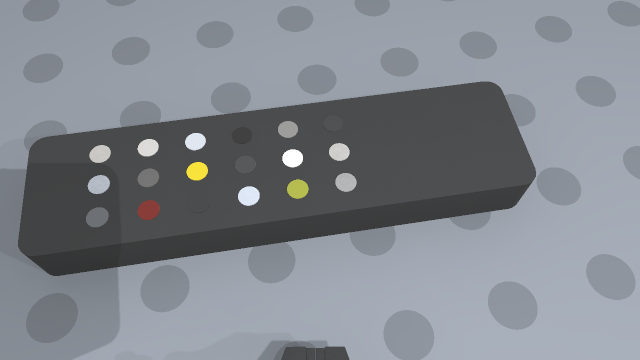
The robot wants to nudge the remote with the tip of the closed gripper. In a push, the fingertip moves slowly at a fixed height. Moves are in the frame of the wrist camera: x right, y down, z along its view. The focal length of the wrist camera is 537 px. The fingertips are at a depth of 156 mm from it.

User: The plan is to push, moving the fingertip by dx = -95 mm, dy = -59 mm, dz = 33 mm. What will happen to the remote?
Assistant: It slides, and turns clockwise by about 20° (seen from above).
